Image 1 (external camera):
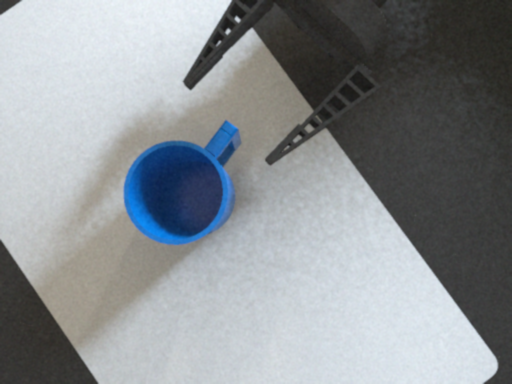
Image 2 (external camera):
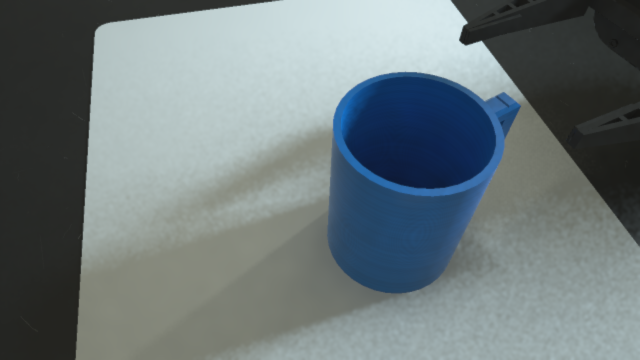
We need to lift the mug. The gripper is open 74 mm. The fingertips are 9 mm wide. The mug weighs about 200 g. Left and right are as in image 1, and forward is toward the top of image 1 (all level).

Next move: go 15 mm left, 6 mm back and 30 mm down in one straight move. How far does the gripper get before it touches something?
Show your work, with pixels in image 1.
Path of the gripper's tip: (226, 124) to (211, 141)
Height above the table: 89 mm to 58 mm
Nothing is in the way.
Answer: All the way
